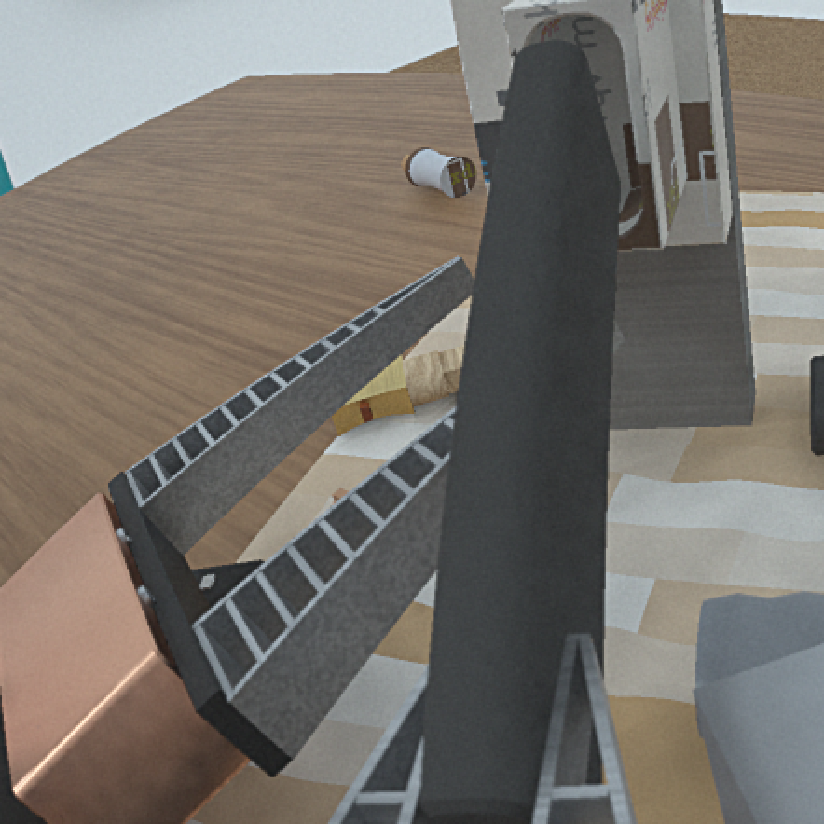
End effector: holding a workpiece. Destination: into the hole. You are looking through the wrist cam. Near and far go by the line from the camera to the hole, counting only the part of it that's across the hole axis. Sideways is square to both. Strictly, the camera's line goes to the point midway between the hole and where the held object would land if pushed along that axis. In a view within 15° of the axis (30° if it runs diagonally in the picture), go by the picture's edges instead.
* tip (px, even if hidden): [570, 124]
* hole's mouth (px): [584, 131]
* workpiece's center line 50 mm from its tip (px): [548, 330]
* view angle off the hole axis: 22°
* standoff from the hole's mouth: 8.1 mm
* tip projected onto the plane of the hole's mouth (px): [579, 112]
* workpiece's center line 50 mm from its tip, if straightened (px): [496, 230]

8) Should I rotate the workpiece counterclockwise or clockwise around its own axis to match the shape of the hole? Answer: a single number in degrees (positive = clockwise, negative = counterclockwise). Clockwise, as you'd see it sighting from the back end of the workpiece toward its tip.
1

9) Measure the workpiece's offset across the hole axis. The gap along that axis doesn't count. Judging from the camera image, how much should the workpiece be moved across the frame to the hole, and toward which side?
3.1 mm toward the right

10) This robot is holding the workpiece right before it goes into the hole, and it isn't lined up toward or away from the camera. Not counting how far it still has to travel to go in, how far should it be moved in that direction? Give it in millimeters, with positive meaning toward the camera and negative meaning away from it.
-2.9 mm

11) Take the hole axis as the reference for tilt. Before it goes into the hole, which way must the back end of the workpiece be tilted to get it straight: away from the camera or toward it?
The back end must be tilted 15° toward the camera.

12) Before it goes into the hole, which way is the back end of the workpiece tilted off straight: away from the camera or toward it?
The back end is tilted 15° away from the camera.

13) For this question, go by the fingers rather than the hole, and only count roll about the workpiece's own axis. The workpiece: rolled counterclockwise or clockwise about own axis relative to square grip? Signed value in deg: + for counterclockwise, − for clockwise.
0

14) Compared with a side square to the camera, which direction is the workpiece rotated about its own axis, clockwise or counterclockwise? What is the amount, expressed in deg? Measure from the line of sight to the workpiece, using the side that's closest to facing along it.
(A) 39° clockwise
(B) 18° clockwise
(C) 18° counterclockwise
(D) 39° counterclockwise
C
